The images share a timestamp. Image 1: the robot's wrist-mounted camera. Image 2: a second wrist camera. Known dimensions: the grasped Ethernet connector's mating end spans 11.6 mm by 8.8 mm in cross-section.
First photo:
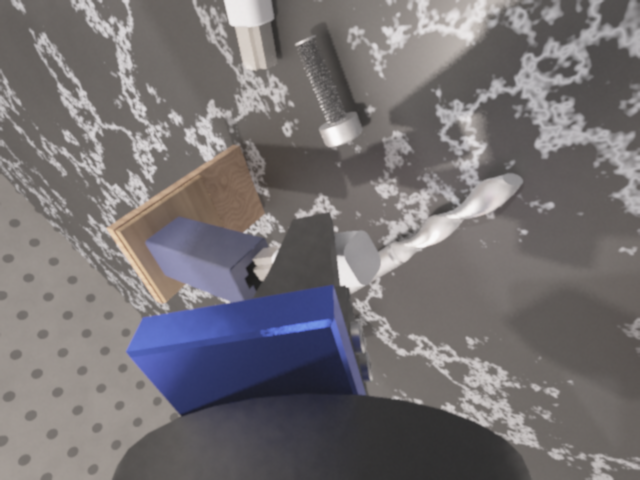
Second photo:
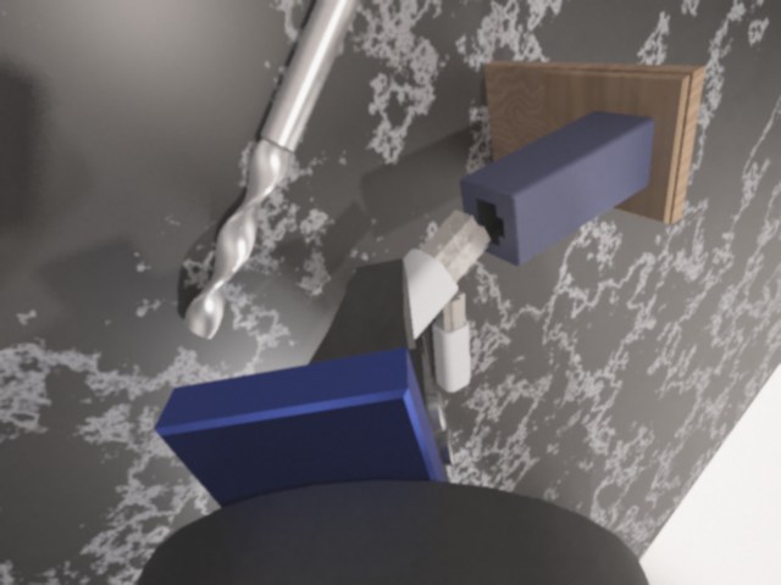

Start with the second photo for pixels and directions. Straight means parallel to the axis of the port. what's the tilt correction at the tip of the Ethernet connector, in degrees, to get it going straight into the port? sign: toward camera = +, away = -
-11.5°

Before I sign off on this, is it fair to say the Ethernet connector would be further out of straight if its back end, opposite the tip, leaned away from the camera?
Yes

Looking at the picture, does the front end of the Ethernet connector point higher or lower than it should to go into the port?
higher

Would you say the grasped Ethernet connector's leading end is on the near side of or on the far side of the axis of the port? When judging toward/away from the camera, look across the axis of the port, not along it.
Far side

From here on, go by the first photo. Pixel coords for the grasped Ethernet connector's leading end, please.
[266, 265]

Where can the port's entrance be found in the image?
[256, 273]

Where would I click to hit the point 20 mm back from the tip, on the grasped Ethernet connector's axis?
[299, 263]

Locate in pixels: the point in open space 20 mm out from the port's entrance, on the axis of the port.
[298, 287]

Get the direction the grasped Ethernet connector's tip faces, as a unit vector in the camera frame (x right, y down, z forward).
[-0.66, 0.10, 0.74]

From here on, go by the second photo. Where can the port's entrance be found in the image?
[488, 222]

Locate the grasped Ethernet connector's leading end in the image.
[472, 227]

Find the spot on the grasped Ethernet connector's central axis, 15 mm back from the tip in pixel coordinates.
[435, 268]

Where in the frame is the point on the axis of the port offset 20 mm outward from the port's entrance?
[427, 256]

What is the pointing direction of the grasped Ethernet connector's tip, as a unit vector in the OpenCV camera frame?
[0.66, -0.74, 0.13]

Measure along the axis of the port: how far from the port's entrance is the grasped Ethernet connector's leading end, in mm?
2 mm

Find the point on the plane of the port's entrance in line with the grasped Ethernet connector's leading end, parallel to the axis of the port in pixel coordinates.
[479, 223]

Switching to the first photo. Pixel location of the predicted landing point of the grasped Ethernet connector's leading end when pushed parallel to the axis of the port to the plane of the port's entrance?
[262, 264]

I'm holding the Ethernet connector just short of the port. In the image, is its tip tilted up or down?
Down

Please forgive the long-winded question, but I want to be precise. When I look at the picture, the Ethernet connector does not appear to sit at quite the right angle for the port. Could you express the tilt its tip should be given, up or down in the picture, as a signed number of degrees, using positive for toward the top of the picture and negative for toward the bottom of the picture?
+11.4°
